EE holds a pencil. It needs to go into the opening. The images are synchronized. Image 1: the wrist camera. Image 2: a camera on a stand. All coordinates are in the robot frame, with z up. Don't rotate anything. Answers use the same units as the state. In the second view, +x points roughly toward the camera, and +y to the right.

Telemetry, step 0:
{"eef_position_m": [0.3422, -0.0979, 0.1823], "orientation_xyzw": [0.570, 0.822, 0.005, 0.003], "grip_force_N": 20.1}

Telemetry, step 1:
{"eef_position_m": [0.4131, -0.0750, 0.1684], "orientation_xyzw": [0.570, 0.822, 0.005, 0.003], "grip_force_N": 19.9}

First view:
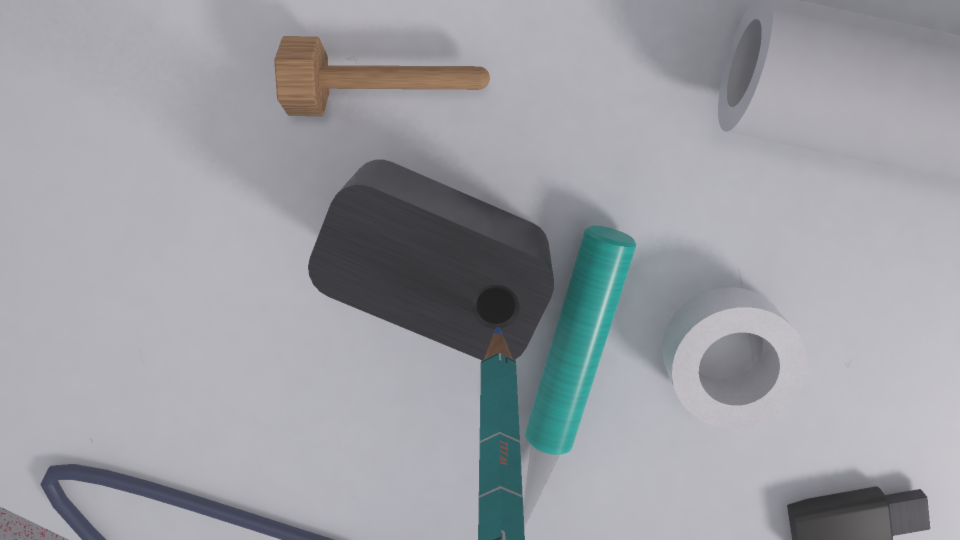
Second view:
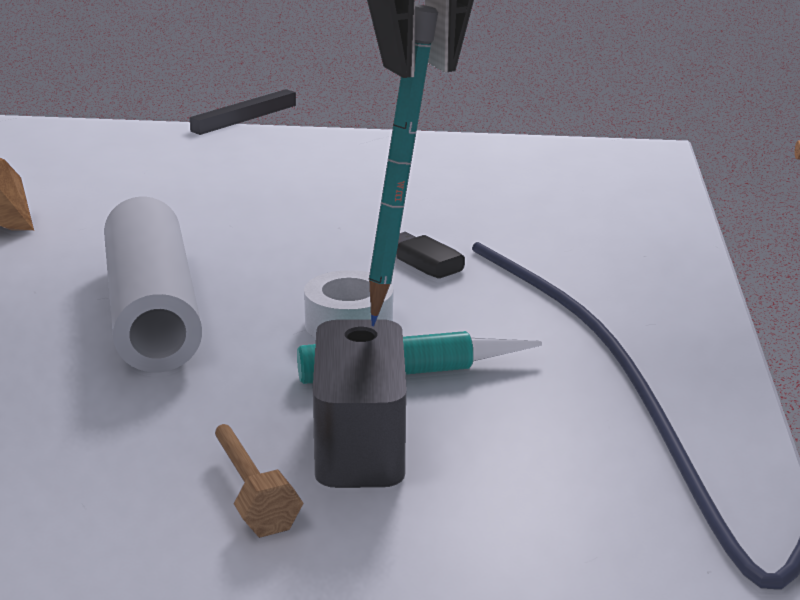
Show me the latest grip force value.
19.9 N
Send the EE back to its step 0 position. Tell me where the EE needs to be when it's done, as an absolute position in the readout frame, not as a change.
[0.3422, -0.0979, 0.1823]
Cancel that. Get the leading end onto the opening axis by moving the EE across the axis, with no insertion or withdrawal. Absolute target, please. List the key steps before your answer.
Now at [0.4131, -0.0750, 0.1684]
Move by [0.0022, -0.0044, 0.0000]
x: 0.4131 + 0.0022 = 0.4153
y: -0.0750 - 0.0044 = -0.0794
z: 0.1684 + 0.0000 = 0.1684
Answer: [0.4153, -0.0794, 0.1684]
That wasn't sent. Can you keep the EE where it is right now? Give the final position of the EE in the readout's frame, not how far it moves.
[0.4131, -0.0750, 0.1684]
